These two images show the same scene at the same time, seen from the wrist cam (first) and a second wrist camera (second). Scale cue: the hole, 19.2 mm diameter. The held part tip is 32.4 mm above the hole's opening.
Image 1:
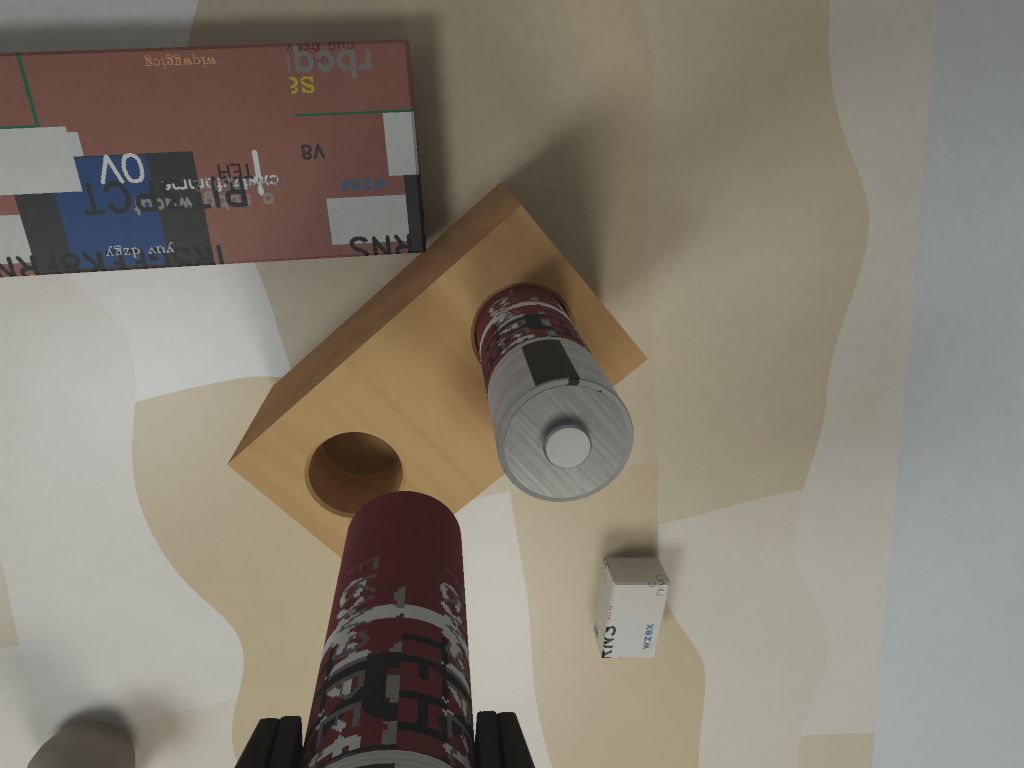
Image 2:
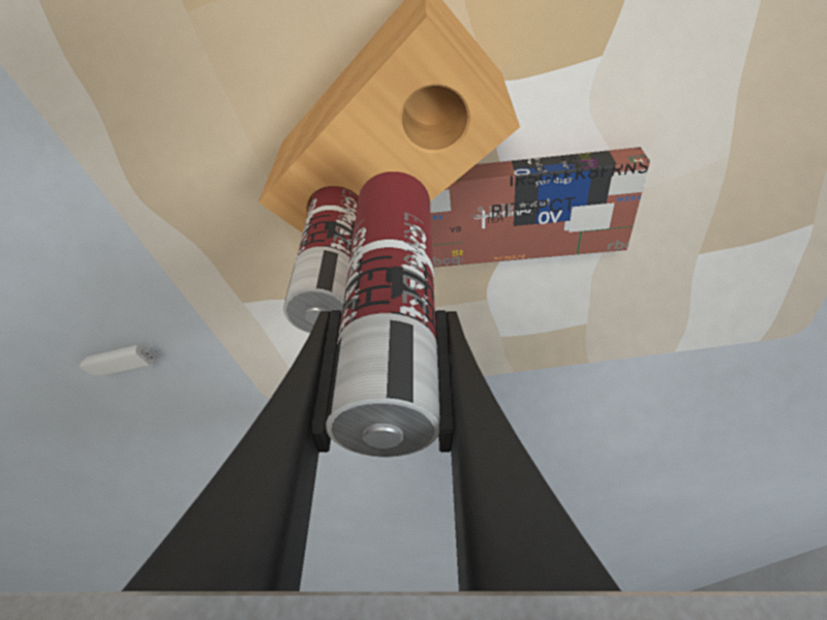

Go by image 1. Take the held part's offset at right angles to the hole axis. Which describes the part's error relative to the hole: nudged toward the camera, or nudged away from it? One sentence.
It's nudged toward the camera.
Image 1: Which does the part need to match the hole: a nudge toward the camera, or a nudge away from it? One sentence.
It needs a nudge away from the camera.
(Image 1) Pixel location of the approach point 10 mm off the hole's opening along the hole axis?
[350, 500]
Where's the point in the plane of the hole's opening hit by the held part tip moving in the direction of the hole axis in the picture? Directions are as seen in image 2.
[397, 142]
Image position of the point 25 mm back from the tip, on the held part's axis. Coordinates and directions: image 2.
[391, 267]
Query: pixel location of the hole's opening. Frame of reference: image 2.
[434, 120]
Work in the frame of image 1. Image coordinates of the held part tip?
[404, 539]
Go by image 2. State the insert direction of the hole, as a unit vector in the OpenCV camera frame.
[0.00, -0.72, 0.69]
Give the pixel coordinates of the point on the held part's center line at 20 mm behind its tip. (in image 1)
[398, 624]
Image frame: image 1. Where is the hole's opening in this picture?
[355, 475]
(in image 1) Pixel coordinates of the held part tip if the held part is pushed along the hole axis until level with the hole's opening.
[410, 447]
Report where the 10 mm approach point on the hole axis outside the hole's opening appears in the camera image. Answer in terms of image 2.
[435, 136]
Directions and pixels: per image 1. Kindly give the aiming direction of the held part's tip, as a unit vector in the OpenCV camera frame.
[-0.10, -0.37, 0.92]
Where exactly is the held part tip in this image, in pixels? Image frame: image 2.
[394, 202]
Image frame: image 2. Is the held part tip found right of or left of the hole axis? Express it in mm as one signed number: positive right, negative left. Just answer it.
-11
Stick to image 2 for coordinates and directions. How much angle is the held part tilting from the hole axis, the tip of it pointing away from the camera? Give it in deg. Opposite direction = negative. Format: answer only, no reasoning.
0
